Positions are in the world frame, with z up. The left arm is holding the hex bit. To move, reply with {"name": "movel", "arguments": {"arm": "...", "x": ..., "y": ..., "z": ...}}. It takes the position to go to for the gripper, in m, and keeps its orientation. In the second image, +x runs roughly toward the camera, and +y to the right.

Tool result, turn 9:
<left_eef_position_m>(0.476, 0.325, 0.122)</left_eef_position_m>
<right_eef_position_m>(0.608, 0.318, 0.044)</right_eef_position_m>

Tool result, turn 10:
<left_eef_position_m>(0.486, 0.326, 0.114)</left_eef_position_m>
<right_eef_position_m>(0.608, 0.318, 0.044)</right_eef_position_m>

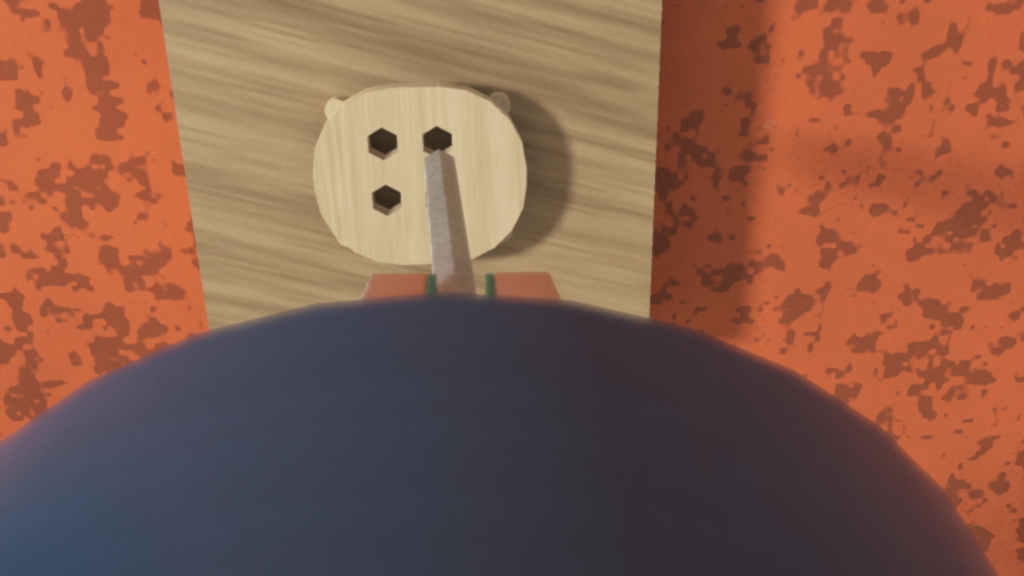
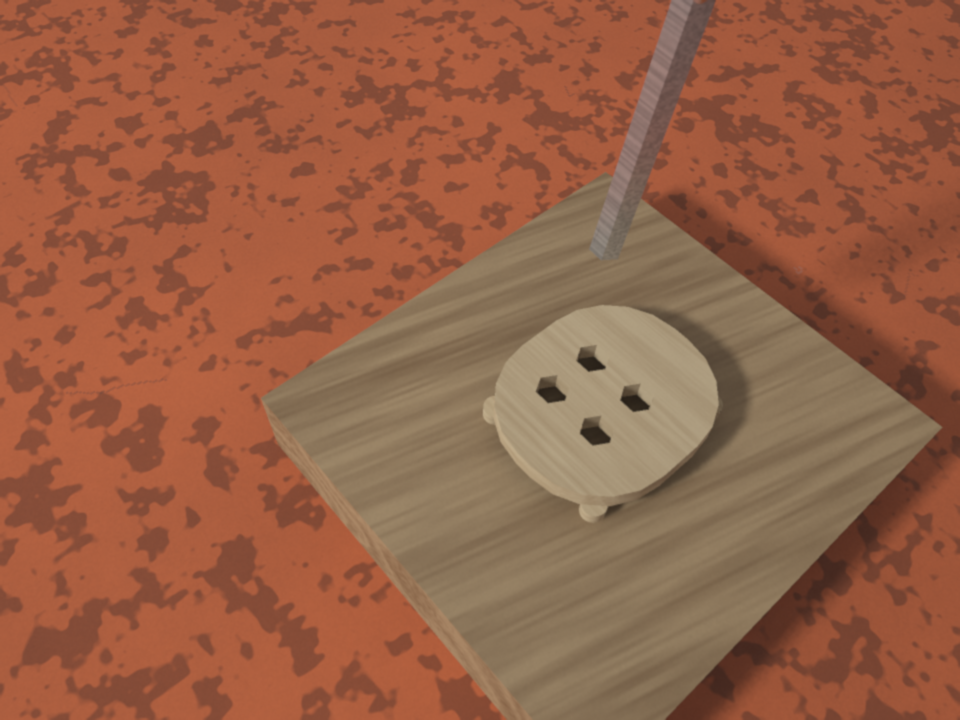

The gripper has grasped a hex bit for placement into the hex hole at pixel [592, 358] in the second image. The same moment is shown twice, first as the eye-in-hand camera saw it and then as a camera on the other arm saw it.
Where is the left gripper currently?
(0.486, 0.326, 0.114)
